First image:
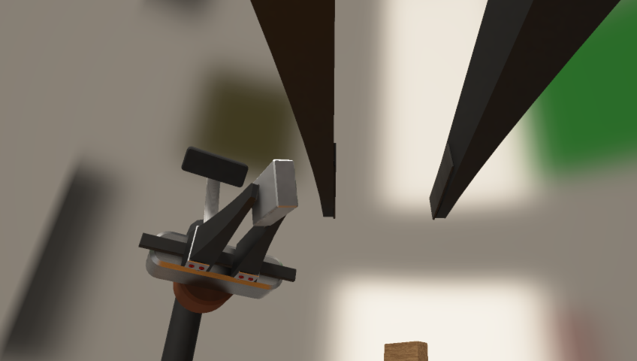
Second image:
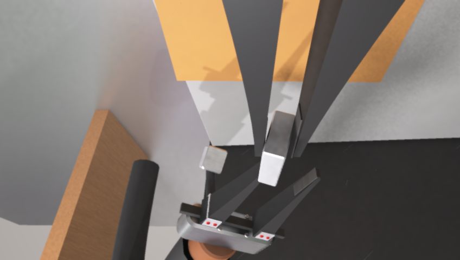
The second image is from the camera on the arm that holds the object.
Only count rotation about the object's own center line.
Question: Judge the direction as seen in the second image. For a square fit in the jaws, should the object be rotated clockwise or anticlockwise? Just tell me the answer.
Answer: anticlockwise
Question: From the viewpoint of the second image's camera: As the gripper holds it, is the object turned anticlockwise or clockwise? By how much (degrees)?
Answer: clockwise, 16 deg
